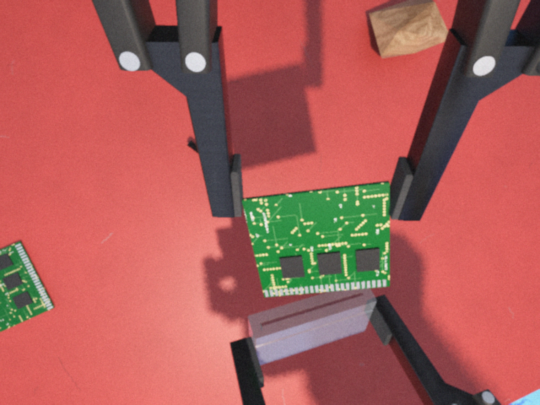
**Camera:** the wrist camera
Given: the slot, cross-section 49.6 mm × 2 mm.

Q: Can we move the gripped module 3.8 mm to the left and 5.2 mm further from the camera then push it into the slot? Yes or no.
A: No. Tilt the gripped module's tail end 12.6° to the right and 11.6° nearer to the camera, pivoting on its leading end. Turn it 19.5° anticlockwise, as seen from its tail end. Then make that move, and push it straight in.
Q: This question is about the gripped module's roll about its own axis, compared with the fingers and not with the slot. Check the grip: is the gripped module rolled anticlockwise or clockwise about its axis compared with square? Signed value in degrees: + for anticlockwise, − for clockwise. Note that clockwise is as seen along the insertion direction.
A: -1.2
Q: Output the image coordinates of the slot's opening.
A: (313, 308)
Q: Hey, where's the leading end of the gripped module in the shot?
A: (325, 290)
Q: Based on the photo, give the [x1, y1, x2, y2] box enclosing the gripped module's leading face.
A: [265, 283, 388, 297]
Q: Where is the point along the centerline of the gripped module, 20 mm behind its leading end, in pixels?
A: (321, 251)
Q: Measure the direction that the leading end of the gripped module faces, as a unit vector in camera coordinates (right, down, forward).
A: [0.16, 0.84, 0.51]
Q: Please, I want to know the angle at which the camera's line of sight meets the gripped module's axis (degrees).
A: 45.2
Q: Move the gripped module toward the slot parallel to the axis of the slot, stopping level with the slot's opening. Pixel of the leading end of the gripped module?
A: (319, 320)
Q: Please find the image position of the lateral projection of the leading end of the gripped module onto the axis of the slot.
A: (318, 278)
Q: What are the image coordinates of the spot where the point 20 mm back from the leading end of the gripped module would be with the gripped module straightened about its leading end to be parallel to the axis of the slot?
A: (331, 261)
